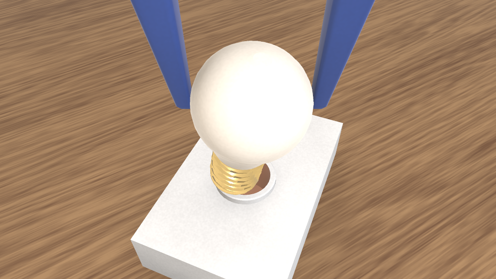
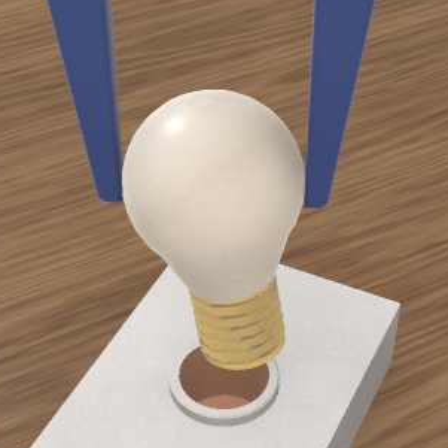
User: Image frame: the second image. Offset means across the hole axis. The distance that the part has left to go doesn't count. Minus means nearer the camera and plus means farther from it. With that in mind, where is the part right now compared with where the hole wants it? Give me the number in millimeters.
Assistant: +3.4 mm

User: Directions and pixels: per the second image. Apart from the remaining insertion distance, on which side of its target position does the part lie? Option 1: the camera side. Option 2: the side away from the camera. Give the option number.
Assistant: 2

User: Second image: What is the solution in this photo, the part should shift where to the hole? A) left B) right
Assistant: A

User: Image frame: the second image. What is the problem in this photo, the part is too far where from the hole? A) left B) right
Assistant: B

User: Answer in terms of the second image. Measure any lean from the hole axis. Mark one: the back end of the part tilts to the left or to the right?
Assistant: left

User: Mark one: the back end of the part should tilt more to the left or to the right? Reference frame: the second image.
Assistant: right

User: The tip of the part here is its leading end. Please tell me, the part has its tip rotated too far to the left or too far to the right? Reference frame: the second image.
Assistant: Too far to the right.

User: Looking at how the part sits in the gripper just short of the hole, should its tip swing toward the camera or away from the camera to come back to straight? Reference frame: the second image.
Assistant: Its tip should swing 8.2° away from the camera.
